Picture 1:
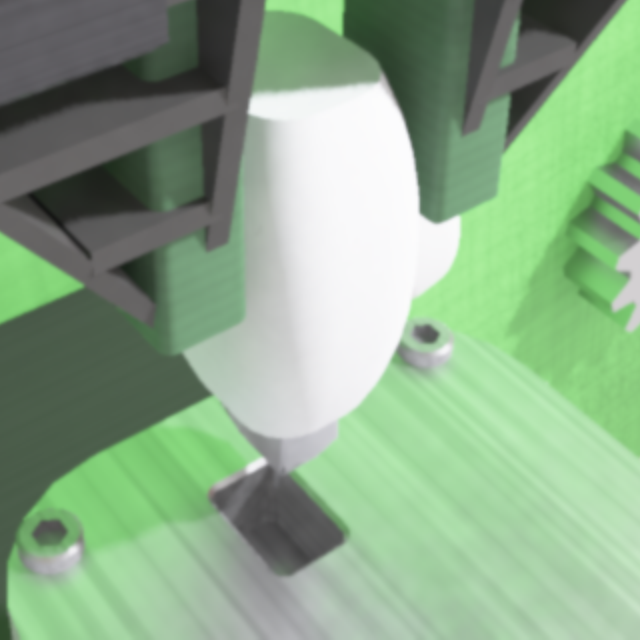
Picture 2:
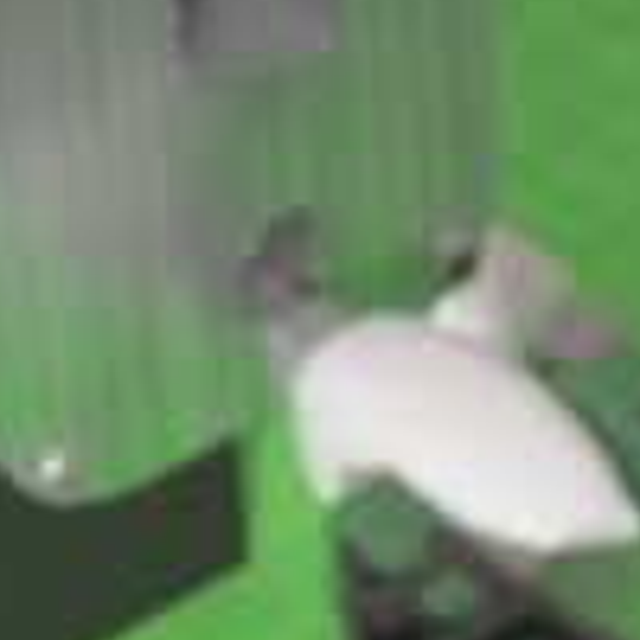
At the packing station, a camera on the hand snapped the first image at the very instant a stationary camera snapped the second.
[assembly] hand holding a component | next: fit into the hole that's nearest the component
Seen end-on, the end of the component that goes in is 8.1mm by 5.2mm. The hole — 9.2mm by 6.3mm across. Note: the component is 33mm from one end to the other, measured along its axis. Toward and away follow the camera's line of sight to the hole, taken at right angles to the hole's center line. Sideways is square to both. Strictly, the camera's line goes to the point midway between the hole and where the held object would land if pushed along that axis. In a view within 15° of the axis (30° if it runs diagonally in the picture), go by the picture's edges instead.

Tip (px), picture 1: (278, 443)
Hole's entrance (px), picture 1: (277, 513)
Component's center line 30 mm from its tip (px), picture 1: (278, 105)
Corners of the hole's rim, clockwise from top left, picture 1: (207, 492), (275, 455), (350, 535), (280, 577)
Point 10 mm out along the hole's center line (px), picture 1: (281, 419)
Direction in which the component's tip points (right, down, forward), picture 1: [0.01, 0.82, 0.58]
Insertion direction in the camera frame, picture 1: [-0.01, 0.81, 0.59]
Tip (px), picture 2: (289, 338)
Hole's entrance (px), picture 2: (282, 271)
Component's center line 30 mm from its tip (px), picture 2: (556, 560)
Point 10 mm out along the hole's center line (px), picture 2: (366, 338)
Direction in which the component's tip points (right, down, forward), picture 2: [-0.58, -0.47, 0.67]
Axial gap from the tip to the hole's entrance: 3 mm
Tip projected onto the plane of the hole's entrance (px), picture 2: (261, 316)
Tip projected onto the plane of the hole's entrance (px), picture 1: (277, 473)
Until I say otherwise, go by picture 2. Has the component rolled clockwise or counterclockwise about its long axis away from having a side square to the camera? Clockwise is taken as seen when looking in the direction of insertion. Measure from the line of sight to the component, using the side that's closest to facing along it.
Clockwise
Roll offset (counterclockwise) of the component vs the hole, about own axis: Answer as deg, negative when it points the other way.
0
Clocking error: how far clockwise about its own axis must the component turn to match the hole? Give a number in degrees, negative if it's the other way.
0
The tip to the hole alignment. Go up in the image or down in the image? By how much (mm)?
Up, 4 mm
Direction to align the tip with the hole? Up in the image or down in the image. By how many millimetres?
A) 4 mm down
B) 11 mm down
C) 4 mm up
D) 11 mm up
C
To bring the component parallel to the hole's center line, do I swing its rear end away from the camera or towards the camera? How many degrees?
Towards, 1°
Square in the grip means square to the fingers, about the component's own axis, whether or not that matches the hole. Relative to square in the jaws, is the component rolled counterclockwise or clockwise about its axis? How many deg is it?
0°
